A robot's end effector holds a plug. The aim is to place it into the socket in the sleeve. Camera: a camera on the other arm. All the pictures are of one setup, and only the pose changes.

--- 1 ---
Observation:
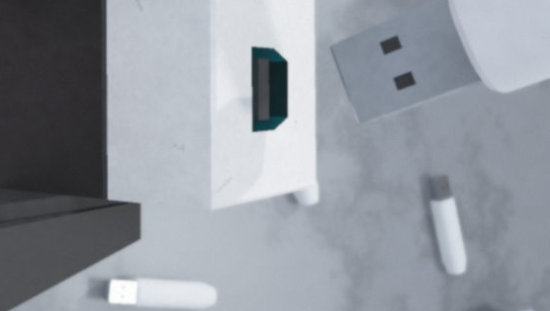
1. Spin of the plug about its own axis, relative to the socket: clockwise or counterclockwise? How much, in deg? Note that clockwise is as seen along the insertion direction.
counterclockwise, 1°

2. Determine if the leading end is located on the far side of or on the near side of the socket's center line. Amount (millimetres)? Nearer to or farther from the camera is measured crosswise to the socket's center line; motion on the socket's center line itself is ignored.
far side, 1.9 mm

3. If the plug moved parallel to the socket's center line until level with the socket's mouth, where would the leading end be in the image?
[279, 84]

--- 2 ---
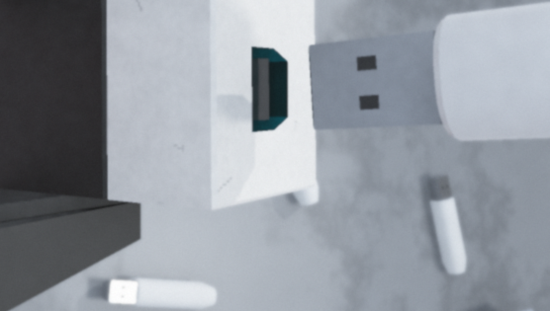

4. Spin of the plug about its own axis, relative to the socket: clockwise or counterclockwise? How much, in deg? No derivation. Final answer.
clockwise, 1°

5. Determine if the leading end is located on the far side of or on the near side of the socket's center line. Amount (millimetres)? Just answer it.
near side, 1.5 mm

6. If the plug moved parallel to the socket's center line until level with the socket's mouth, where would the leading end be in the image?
[263, 88]

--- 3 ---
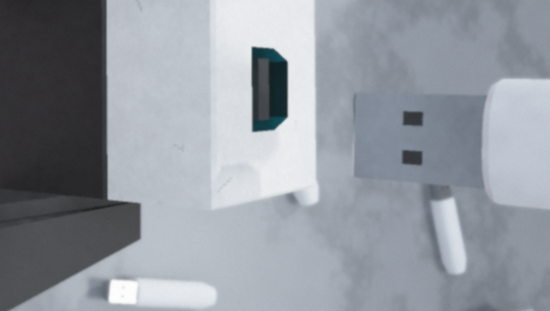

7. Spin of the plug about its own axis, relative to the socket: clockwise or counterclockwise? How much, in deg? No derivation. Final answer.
clockwise, 1°

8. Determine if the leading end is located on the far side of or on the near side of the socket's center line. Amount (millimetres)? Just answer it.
far side, 1.7 mm

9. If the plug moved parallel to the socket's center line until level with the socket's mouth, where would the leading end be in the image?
[278, 131]

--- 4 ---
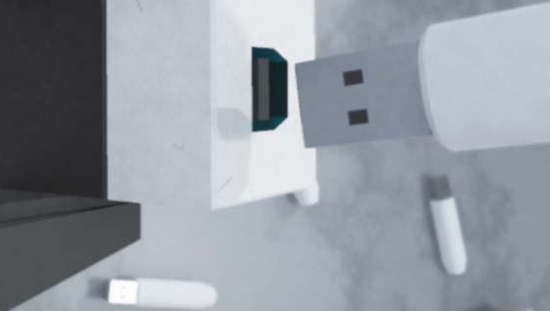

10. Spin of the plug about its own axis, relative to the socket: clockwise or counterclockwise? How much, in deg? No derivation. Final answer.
clockwise, 3°

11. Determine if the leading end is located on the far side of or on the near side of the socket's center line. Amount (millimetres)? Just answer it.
near side, 2.9 mm

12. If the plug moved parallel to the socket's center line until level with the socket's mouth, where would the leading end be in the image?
[256, 106]

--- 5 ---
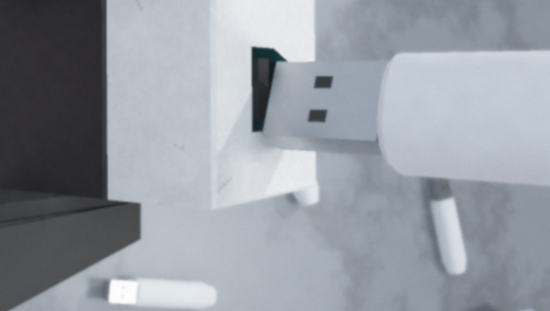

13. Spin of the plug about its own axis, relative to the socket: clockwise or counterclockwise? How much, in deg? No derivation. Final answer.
clockwise, 23°

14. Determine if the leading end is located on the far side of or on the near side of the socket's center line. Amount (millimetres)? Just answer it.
far side, 1.1 mm

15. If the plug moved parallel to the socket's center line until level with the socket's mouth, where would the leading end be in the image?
[275, 111]

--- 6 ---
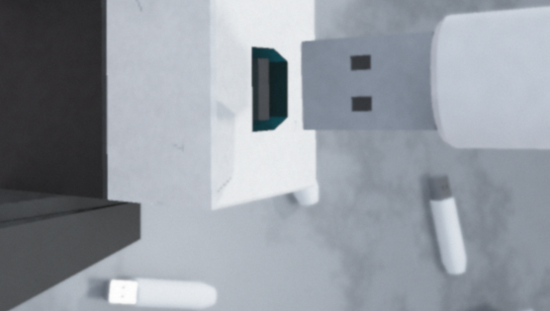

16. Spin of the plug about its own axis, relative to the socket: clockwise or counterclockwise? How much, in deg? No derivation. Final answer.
clockwise, 2°

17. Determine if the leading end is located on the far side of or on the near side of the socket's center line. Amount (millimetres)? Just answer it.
near side, 5.0 mm

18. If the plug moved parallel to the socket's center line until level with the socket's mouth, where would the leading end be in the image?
[246, 87]

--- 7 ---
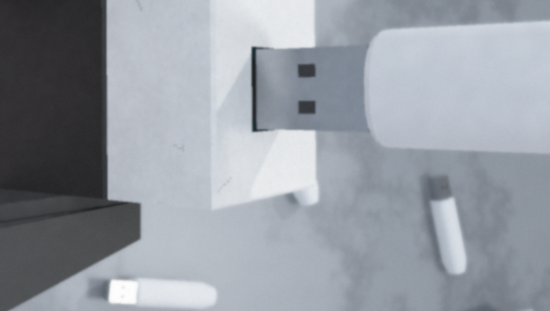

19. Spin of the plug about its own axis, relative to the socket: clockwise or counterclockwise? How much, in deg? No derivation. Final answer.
0°

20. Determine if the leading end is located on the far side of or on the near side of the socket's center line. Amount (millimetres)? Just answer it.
0.0 mm

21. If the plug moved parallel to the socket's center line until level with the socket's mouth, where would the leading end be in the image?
[270, 89]

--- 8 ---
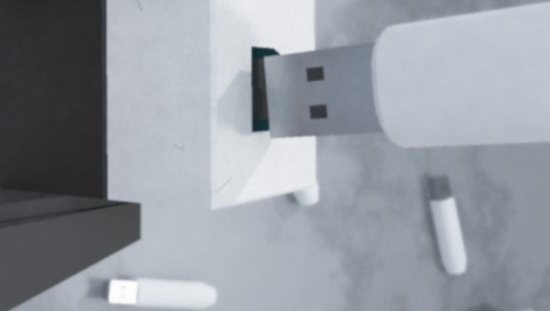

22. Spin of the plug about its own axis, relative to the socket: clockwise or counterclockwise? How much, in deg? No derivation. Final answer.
0°

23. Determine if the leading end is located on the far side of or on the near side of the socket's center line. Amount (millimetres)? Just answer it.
near side, 1.2 mm

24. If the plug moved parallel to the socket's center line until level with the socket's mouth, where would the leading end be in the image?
[265, 97]
